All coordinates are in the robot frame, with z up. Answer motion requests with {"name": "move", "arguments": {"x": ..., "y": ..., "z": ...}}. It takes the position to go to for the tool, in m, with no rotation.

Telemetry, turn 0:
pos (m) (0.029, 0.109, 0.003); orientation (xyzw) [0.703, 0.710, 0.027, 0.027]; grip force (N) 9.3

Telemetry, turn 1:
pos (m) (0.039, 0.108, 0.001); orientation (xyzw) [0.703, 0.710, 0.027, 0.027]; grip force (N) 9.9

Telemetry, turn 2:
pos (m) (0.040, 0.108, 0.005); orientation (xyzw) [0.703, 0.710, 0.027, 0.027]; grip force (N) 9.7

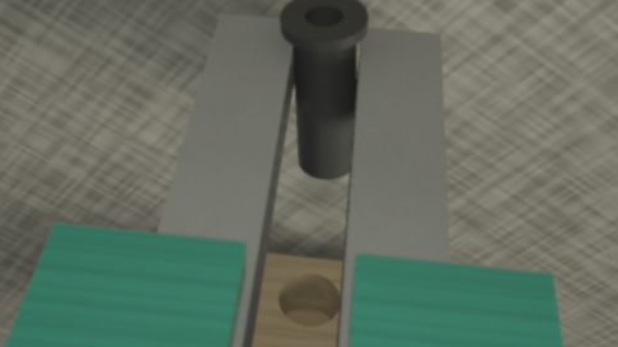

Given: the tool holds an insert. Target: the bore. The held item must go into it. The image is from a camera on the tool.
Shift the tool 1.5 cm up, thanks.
{"name": "move", "arguments": {"x": 0.040, "y": 0.108, "z": 0.020}}
